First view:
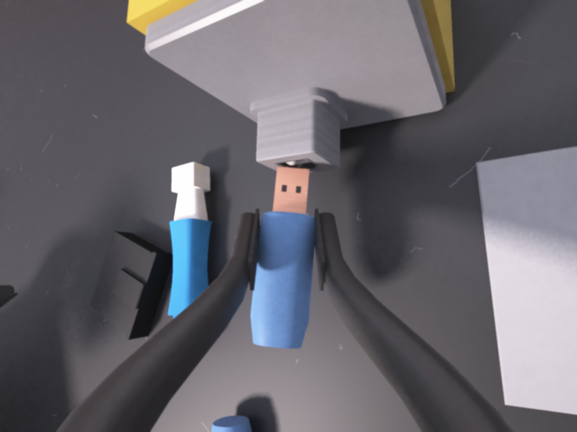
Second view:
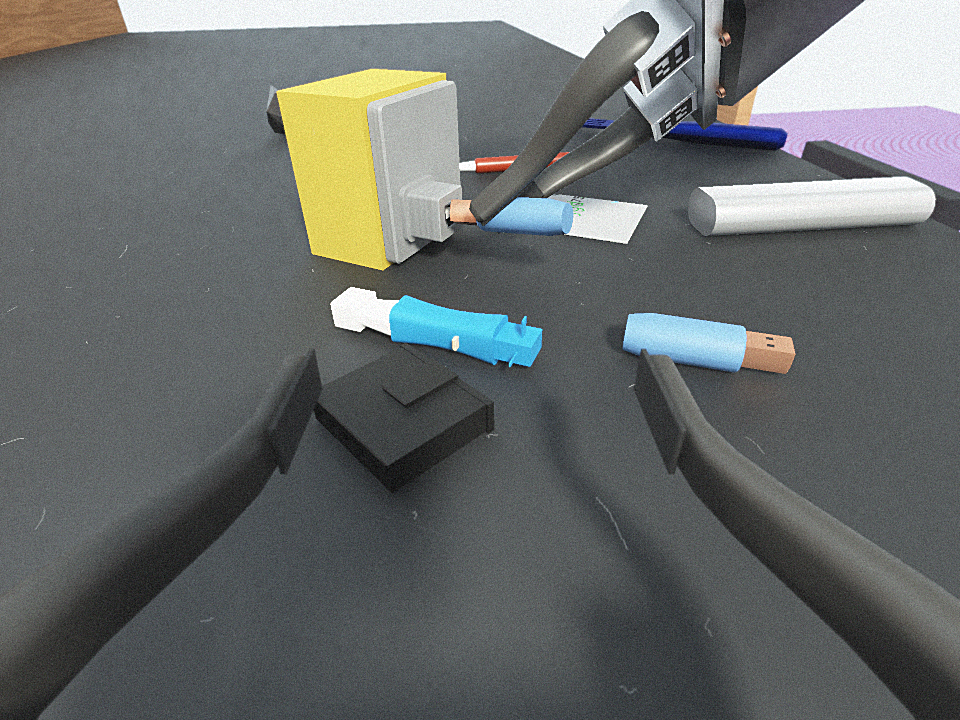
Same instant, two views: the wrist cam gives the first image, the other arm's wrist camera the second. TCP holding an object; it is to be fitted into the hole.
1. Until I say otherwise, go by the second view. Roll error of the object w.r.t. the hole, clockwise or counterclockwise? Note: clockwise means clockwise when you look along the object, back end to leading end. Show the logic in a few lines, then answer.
Across its leading end, its midline runs from (453, 222) to (456, 202)
Matched to the hole, that would run from (456, 222) to (453, 202)
So it's rolled about 30° clockwise
Answer: clockwise
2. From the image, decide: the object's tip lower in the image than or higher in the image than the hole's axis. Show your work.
Leading end at (455, 212), hole at (451, 213)
Gap along the axis ≈ 2.1 mm
Pushed straight in, it lands at (450, 211)
Its miss has a component of 2.1 px up in the image
Scale that way ≈ 2.85 px/mm
Offset = 2.1 / 2.85 = 0.7 mm
Answer: higher
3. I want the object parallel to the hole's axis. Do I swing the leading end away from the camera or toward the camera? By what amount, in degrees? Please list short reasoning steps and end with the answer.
Leading end at (455, 212)
30 mm back along its center line: (531, 216)
If it were straight, that would be at (532, 225)
The difference has a component of 1.7 px toward the camera
At about 1.04 px/mm, that's 1.7 / 1.04 = 1.6 mm
Its back end leans asin(1.6 / 30) = 3° that way, so its leading end points away from the camera
Answer: toward, 3 degrees
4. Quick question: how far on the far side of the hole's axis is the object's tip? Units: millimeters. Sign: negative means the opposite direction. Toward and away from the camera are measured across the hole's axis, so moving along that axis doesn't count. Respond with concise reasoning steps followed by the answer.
The second view: leading end at (455, 212), hole at (451, 213)
The first view: leading end at (293, 172), hole at (298, 165)
Let g be the gap along the axis, d the offset away from the second view's camera, and s the offset downward in the second view
s ≈ -0.7 mm
In the second view it looks 1.1 mm out along the axis: 0.88 g + 0.48 d = 1.1
In the first view it looks -1.5 mm across the axis (right is positive): 0.99 d + 0.1 s = -1.5
Solving: g = 2.0 mm, d = -1.4 mm
Answer: -1.4
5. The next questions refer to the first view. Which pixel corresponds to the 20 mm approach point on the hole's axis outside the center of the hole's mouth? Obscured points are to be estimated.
(297, 241)
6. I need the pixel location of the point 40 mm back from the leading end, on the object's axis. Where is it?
(278, 333)
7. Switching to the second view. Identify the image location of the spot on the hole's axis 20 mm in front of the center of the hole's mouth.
(501, 222)
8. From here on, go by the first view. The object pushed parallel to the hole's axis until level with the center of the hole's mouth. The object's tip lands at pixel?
(293, 164)
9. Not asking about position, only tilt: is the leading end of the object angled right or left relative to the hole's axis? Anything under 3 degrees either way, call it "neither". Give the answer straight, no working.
right
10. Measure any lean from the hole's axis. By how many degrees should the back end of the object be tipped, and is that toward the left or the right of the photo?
4°, toward the right.
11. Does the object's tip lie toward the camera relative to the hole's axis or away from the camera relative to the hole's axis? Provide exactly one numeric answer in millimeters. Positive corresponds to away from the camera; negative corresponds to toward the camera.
-0.6
